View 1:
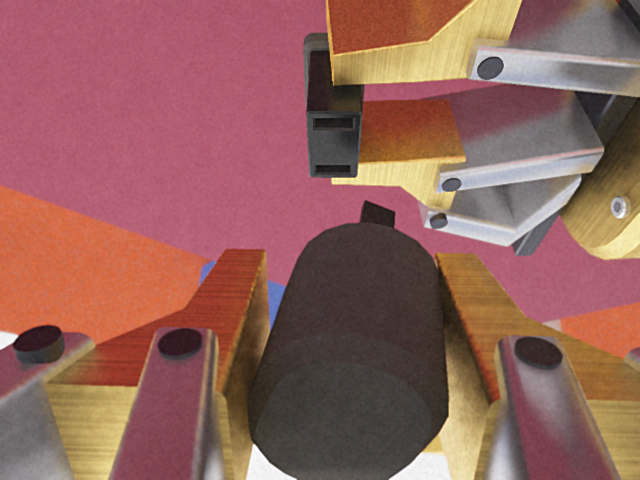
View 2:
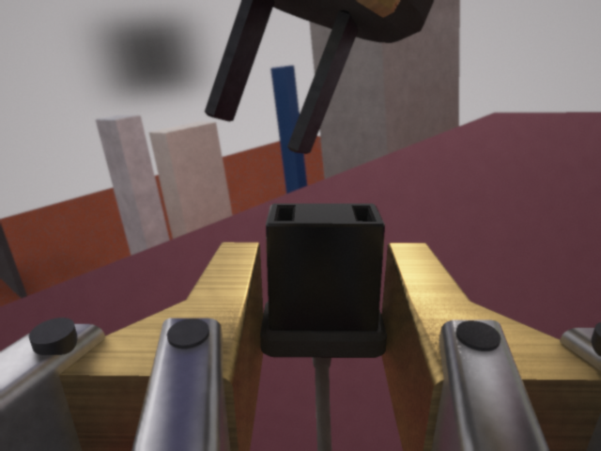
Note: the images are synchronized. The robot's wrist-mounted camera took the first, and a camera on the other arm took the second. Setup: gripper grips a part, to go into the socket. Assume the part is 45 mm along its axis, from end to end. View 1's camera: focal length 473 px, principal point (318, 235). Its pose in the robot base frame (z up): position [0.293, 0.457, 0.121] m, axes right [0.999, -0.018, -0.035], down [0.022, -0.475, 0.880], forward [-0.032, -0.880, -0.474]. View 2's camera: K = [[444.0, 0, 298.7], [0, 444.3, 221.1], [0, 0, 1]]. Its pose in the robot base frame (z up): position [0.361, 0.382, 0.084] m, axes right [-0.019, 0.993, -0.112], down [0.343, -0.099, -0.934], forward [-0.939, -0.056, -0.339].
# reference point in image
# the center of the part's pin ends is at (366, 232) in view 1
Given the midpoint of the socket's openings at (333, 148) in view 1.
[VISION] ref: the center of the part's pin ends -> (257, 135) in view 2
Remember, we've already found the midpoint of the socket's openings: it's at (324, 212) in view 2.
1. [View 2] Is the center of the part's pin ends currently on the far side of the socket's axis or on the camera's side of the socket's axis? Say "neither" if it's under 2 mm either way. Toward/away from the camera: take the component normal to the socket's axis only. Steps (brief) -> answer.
View 2: tip at (257, 135), socket at (324, 212)
View 1: tip at (366, 232), socket at (333, 148)
Let g be the gap along the axis, d the offset away from view 2's camera, and s the offset to the right in view 2
s ≈ -9.9 mm
In view 2 it looks 10.6 mm out along the axis: 0.94 g + 0.33 d + 0.02 s = 10.6
In view 1 it looks 6.7 mm across the axis (right is positive): -1.0 d - 0.03 s = 6.7
Solving: g = 13.7 mm, d = -6.4 mm
Answer: camera's side
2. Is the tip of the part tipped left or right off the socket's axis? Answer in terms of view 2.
left
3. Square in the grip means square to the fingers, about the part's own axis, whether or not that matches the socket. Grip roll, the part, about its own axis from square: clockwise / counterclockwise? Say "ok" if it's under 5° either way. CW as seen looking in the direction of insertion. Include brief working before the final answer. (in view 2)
Across its tip, its midline runs from (214, 117) to (303, 154)
Square in the fingers, that would run from (208, 116) to (305, 154)
So it's rolled about 19° clockwise
Answer: clockwise
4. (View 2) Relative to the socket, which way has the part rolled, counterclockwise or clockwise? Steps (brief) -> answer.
Across its tip, its midline runs from (214, 117) to (303, 154)
Matched to the socket, that would run from (208, 116) to (305, 154)
So it's rolled about 18° clockwise
Answer: clockwise
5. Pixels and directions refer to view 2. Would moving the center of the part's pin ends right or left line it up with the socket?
right
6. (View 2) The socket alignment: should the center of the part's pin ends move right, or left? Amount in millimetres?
right, 9.9 mm
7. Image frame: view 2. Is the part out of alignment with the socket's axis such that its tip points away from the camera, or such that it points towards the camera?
towards
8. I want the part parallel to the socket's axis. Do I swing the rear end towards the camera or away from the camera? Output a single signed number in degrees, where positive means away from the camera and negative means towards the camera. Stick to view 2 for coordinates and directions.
-7
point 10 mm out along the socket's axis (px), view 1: (333, 186)
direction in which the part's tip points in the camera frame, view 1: [0.16, -0.55, 0.82]
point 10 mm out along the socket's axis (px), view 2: (325, 151)
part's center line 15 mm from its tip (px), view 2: (297, 26)
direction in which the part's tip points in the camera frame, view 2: [-0.36, 0.91, 0.21]
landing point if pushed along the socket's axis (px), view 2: (261, 227)
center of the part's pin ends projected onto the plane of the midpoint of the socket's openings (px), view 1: (364, 180)
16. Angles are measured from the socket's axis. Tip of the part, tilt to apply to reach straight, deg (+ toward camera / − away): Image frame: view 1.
22°
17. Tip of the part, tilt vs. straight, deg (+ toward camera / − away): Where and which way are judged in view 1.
-22°
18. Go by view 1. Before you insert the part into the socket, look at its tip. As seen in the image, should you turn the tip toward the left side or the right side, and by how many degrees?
The left side, 6 degrees
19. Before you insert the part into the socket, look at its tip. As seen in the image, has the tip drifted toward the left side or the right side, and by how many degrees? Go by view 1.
The right side, 6 degrees
